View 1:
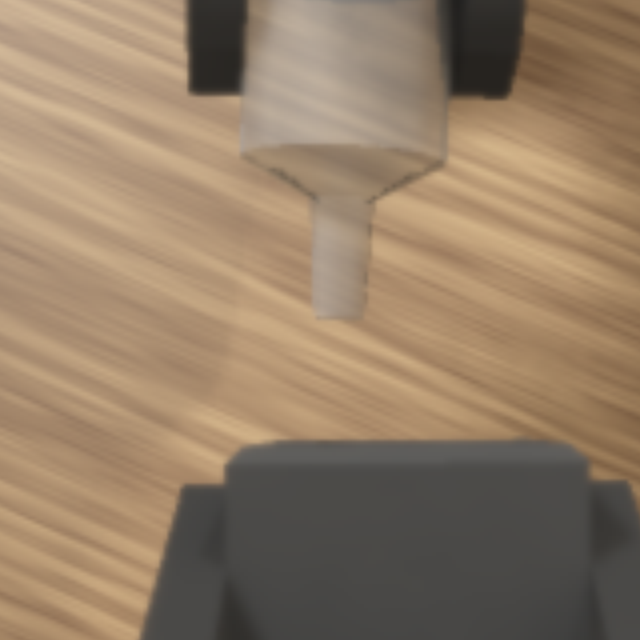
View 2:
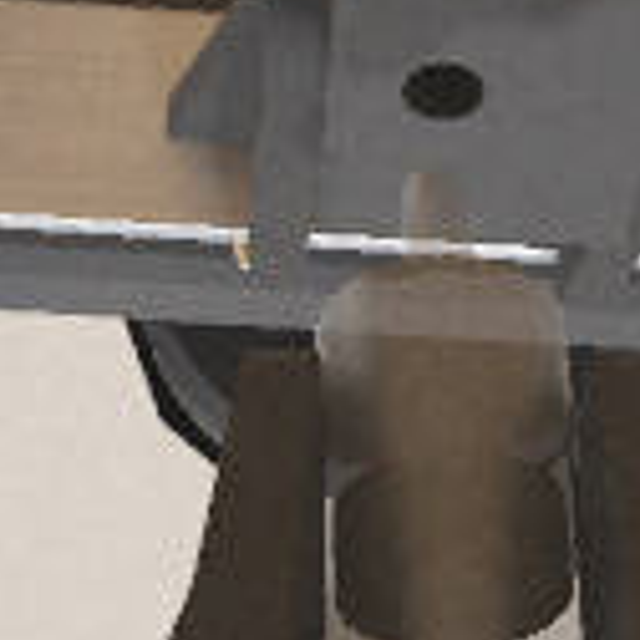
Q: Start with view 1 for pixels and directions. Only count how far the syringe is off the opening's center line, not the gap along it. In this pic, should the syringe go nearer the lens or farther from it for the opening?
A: Nearer
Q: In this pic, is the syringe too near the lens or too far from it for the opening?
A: Too far
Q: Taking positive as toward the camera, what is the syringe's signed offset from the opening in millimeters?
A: -1.2 mm
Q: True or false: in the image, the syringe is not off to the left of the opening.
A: False
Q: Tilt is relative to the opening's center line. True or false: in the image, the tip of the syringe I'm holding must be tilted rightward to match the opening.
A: True
